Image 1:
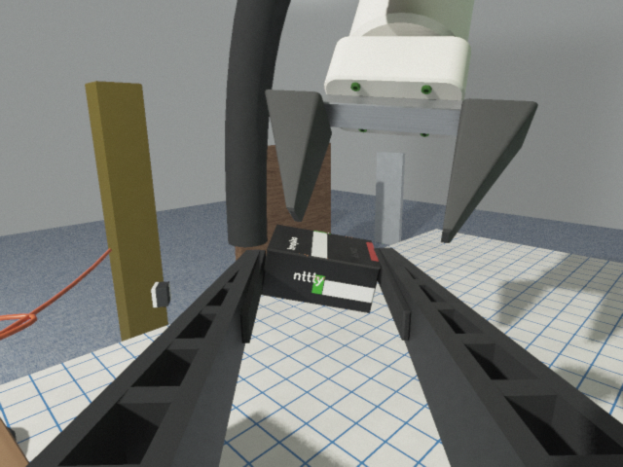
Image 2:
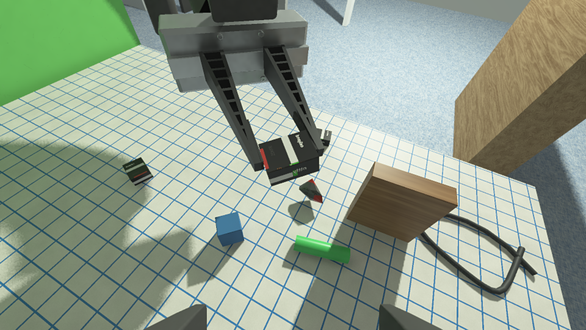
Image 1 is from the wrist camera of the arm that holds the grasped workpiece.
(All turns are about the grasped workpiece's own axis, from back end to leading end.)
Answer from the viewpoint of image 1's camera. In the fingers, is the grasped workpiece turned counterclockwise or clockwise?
Clockwise
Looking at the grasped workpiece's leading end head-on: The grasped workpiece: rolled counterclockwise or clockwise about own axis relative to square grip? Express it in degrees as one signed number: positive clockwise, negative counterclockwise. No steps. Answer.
-10.3
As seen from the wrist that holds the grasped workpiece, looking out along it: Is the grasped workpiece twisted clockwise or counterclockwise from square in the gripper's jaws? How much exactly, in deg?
Clockwise, 10.3°
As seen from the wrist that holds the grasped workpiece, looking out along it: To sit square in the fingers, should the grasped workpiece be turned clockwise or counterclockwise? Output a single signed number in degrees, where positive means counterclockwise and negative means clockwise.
10.3
